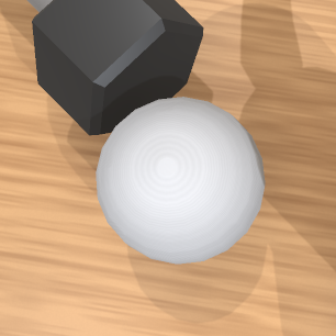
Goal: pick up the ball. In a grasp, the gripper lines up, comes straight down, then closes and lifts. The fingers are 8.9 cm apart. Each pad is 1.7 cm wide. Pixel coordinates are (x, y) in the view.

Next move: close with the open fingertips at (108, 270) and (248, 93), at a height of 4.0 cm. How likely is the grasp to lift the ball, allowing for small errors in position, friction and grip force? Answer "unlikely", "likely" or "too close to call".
likely
